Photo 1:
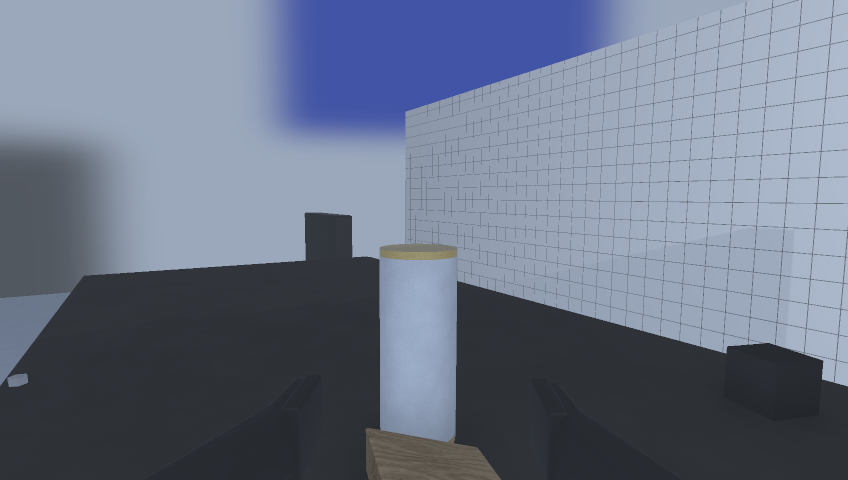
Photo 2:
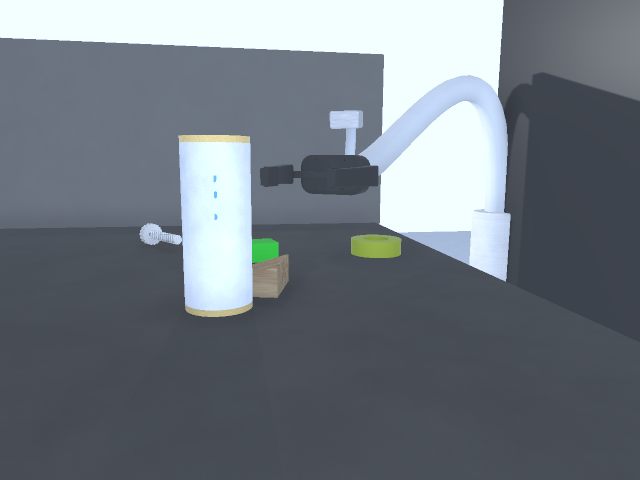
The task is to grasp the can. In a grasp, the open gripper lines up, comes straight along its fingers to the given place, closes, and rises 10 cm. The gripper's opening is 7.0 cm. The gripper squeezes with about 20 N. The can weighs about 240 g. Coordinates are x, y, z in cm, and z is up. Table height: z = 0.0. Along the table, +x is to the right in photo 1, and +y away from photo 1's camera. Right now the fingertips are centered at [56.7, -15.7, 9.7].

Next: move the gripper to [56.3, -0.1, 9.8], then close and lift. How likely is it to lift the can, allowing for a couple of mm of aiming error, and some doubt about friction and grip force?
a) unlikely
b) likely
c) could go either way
b

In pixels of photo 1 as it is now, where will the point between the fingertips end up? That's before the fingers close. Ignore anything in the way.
[418, 300]

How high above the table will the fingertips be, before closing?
9.8 cm

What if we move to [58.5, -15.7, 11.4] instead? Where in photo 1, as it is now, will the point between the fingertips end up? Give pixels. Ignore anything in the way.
[478, 361]

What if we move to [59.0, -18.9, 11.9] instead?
[514, 383]
